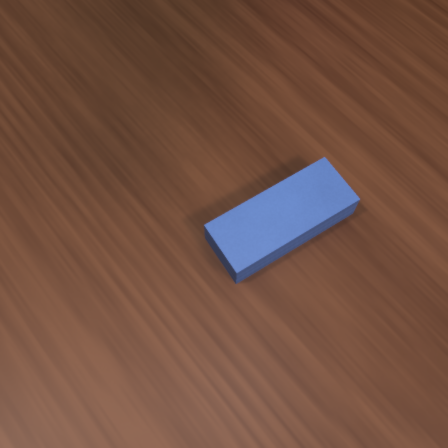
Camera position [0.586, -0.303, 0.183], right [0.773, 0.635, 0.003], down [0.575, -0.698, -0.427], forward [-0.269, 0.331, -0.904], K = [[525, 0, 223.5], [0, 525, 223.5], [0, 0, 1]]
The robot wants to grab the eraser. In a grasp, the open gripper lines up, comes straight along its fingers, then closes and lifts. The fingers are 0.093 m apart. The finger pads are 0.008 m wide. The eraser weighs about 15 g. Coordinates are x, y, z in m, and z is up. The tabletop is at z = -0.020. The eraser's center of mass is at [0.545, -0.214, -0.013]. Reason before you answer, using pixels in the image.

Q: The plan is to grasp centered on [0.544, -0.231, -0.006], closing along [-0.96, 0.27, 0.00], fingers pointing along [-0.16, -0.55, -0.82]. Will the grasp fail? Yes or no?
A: Open fingertips: [190, 155] and [331, 335]
Their height above the table: 0.014 m
Way in: clear.
The fingers overlap it by 0.002 m from their tips.
Width at the pads: 0.023 m
Once gripped, the pads press on it head-on.
Weight: about 15 g
Center of mass: [281, 218]
The pads can hold that.
Answer: No
